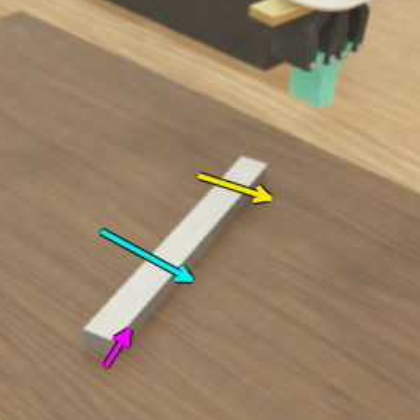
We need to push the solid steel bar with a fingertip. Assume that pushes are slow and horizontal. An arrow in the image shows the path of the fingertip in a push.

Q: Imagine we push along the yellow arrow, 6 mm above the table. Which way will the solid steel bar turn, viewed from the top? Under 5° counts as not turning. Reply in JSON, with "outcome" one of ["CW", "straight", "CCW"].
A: {"outcome": "CW"}

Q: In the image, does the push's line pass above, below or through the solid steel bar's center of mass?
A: Above it

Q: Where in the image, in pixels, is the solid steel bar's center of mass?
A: (185, 245)

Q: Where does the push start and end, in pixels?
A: From (200, 176) to (268, 197)
